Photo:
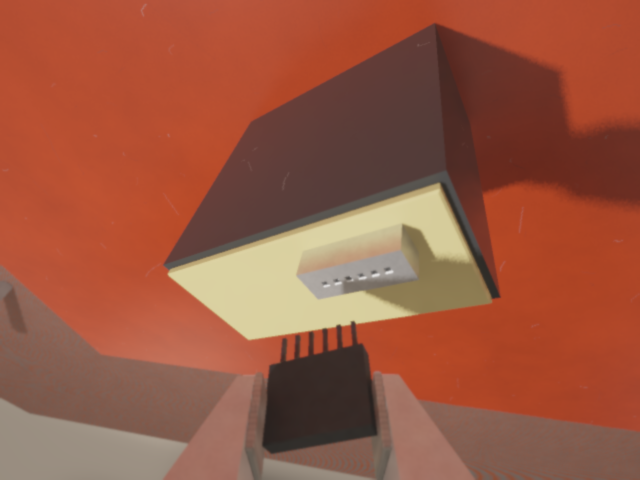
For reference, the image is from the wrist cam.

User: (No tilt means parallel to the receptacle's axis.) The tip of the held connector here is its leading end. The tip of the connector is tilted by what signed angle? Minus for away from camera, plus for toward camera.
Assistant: -9°
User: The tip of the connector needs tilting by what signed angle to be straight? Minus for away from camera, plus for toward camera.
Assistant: +9°
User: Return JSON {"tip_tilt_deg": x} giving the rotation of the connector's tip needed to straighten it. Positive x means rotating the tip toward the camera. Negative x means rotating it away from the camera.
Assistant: {"tip_tilt_deg": 9}
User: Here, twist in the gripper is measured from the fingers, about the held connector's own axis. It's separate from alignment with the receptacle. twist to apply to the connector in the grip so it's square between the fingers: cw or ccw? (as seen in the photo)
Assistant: cw
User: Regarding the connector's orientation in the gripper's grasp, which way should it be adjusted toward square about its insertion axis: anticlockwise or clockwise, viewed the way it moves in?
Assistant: Clockwise
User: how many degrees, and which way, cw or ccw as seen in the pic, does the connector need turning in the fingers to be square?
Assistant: 22° cw
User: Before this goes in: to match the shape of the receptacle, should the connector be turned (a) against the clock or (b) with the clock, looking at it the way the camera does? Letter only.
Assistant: a
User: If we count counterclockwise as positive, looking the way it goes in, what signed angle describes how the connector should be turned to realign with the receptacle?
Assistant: 9°
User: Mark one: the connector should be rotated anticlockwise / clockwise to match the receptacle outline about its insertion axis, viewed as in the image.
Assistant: anticlockwise
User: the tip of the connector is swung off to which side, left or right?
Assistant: left
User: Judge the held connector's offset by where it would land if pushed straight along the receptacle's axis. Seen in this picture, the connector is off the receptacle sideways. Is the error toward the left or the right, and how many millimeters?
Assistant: Toward the left, 6.4 mm
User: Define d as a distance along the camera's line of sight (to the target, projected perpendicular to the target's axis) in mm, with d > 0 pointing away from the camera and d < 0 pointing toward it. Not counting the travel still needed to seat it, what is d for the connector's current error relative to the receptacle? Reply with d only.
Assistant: 6.8
